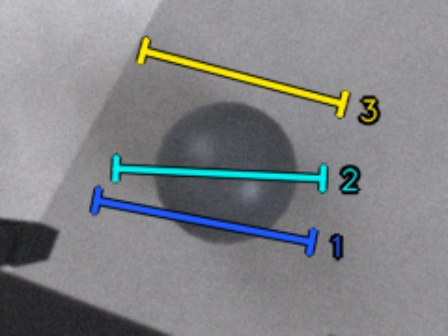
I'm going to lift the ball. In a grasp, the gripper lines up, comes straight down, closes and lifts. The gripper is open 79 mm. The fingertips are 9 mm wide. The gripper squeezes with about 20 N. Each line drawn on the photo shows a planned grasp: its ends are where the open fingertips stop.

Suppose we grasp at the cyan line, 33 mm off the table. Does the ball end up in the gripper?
Yes
